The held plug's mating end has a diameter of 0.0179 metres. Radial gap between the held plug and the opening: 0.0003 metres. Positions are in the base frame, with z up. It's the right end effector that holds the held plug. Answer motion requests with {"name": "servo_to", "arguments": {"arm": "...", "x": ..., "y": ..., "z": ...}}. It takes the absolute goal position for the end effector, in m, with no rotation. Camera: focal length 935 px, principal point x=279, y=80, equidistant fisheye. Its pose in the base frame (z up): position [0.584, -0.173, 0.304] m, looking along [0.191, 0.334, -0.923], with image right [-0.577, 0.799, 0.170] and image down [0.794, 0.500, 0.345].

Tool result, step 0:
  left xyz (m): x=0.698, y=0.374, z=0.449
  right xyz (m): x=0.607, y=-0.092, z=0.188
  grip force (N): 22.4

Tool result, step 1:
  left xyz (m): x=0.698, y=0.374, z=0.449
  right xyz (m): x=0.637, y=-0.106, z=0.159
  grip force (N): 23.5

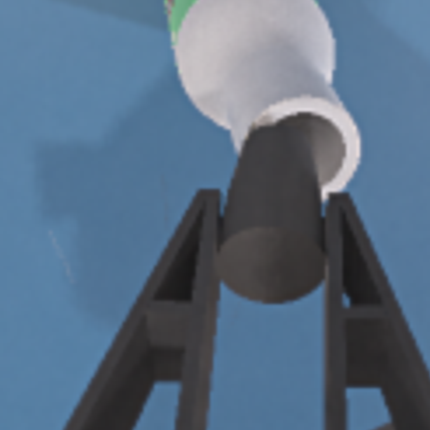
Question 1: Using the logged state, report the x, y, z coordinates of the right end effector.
x=0.637, y=-0.106, z=0.159

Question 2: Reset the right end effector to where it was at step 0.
{"name": "servo_to", "arguments": {"arm": "right", "x": 0.607, "y": -0.092, "z": 0.188}}

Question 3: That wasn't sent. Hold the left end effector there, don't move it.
{"name": "servo_to", "arguments": {"arm": "left", "x": 0.698, "y": 0.374, "z": 0.449}}
